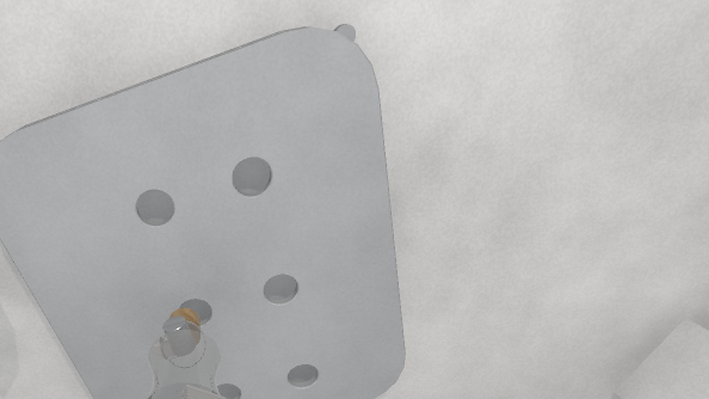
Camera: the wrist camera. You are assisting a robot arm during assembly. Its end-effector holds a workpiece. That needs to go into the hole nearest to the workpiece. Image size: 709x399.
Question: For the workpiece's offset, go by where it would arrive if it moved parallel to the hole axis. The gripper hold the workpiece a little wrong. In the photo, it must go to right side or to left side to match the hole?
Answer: Right side

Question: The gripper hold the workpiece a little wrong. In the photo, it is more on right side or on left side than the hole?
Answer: Left side

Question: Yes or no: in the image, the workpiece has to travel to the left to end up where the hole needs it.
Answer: No

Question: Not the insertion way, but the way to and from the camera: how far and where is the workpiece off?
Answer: 1.0 mm too close to the camera

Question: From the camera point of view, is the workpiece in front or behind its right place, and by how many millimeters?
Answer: In front, 1.0 mm

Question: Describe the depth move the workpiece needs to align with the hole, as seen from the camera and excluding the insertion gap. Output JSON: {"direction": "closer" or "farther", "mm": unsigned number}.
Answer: {"direction": "farther", "mm": 1.0}
